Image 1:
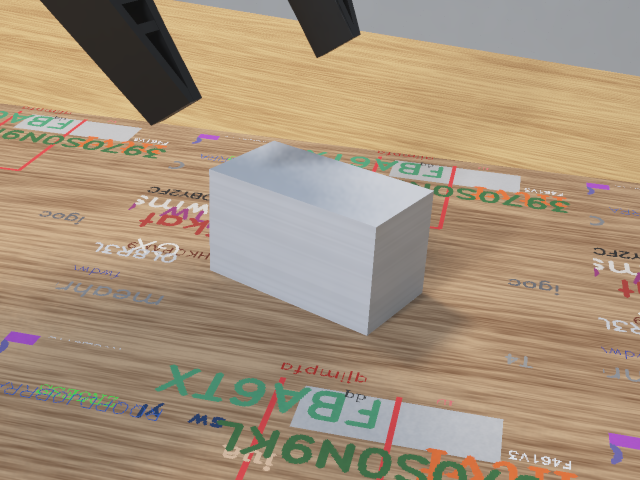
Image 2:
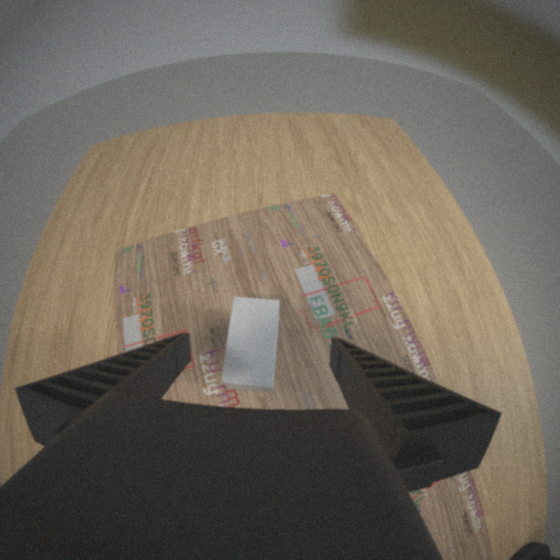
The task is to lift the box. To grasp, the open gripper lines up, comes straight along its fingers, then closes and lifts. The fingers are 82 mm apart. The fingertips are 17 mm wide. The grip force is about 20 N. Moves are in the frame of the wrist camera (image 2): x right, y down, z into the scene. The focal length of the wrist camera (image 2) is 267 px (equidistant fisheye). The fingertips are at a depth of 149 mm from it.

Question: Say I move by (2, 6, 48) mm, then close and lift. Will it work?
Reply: Yes.

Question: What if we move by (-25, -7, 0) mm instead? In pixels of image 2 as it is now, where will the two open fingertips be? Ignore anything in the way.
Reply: (153, 333) and (287, 341)

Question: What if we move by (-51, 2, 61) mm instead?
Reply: (158, 328) and (252, 334)
